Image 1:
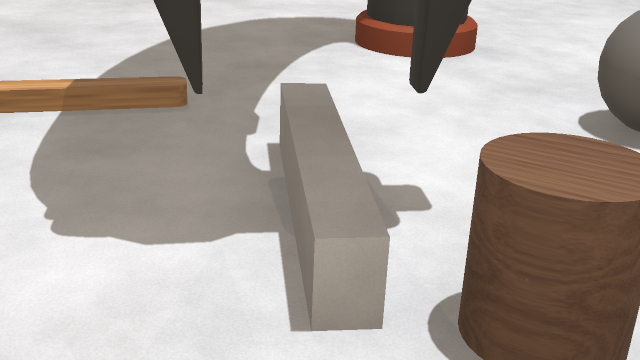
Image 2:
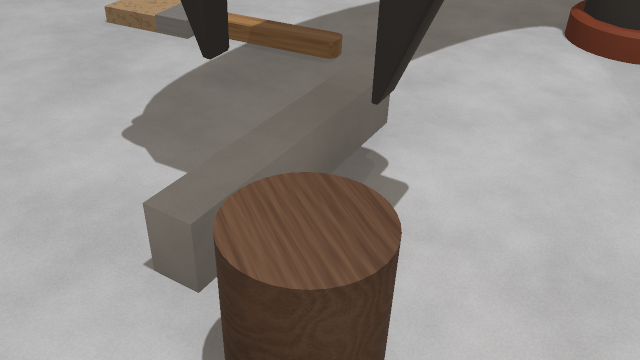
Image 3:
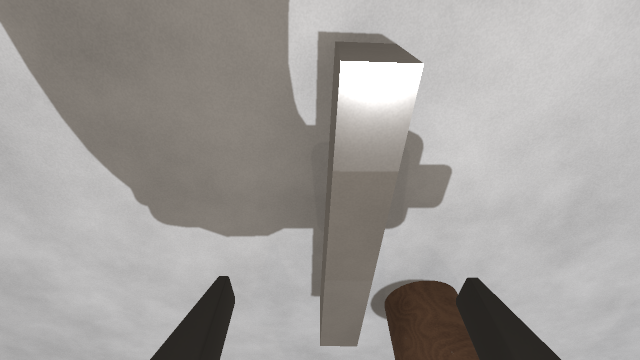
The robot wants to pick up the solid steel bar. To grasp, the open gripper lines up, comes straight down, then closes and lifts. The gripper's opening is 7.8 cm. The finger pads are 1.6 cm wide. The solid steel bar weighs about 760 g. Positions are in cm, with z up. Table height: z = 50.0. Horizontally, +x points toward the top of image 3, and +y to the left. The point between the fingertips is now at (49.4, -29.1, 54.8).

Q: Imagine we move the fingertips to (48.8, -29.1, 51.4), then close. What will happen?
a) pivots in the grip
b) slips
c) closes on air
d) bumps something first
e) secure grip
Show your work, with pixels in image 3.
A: Open fingertips: (253, 226) and (424, 227)
Their height above the table: 1.4 cm
Way in: clear.
The fingers overlap it by 1.7 cm from their tips.
Width at the pads: 2.0 cm
Once gripped, the pads press on it head-on.
Weight: about 760 g
Center of mass: (348, 232), 0.2 cm horizontally from the middle of where it's gripped
The pads can hold that.
Answer: e

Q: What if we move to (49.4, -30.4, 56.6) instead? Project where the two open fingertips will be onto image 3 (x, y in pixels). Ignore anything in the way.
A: (261, 342) and (532, 343)

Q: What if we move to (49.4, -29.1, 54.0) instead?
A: (238, 267) and (451, 268)

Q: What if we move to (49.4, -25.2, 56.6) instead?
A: (80, 343) and (352, 344)

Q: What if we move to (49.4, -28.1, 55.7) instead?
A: (194, 310) and (440, 312)

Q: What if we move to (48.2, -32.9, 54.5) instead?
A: (340, 296) and (547, 297)

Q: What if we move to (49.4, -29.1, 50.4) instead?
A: (256, 204) and (421, 205)
